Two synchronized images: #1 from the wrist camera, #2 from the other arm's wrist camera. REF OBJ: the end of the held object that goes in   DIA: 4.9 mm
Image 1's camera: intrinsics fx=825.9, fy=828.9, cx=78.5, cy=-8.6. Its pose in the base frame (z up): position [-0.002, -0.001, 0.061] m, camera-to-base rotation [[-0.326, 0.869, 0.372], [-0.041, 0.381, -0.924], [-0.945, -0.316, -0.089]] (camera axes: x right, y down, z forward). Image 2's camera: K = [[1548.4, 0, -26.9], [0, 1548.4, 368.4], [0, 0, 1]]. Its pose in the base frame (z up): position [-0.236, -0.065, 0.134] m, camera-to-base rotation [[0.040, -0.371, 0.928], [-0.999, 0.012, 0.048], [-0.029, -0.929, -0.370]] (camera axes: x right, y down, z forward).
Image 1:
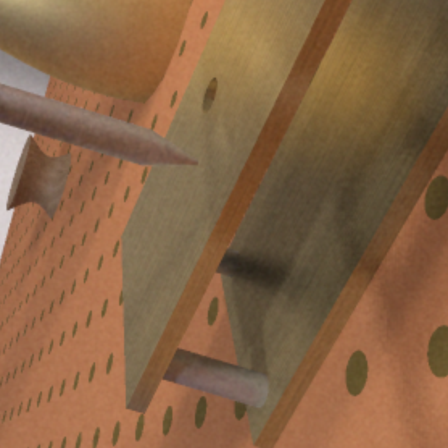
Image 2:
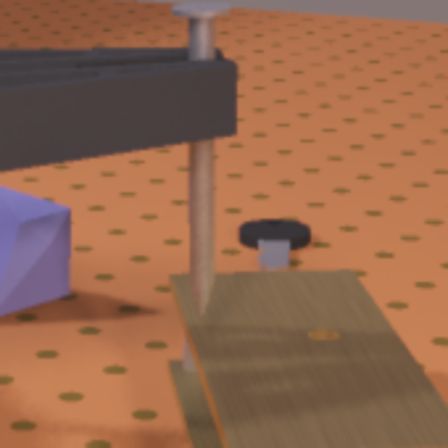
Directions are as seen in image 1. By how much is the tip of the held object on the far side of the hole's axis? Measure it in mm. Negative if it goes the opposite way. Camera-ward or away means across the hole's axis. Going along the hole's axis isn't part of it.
-22.5
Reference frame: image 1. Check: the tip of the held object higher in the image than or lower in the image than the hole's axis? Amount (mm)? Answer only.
9.9 mm lower
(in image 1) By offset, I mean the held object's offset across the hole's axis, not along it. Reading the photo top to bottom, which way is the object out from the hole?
Toward the bottom
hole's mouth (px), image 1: (209, 95)
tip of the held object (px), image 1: (197, 162)
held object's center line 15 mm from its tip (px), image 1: (92, 131)
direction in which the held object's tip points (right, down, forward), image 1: [0.95, 0.30, 0.11]
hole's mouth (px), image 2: (323, 335)
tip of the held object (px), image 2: (202, 315)
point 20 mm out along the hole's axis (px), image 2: (329, 239)
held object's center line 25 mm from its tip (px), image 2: (201, 192)
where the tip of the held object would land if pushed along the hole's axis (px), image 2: (201, 339)
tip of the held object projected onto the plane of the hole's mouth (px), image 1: (234, 174)
